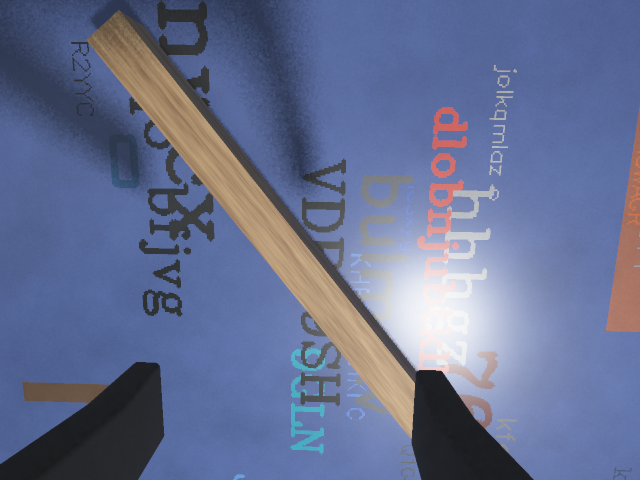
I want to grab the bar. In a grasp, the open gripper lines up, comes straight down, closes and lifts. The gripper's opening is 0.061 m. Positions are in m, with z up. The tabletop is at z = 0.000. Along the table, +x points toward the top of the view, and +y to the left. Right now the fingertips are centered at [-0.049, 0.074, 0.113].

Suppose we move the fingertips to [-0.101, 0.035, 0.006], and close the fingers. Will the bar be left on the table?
No.

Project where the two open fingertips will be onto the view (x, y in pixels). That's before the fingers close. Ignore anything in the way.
[327, 379] and [451, 382]

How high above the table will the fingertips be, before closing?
0.006 m

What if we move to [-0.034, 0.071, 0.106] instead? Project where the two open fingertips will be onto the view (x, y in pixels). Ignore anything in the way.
[179, 332] and [421, 338]

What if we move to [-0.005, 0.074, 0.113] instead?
[148, 225] and [421, 230]

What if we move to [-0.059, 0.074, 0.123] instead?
[148, 465] and [419, 474]

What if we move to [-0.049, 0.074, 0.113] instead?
[162, 403] and [413, 410]
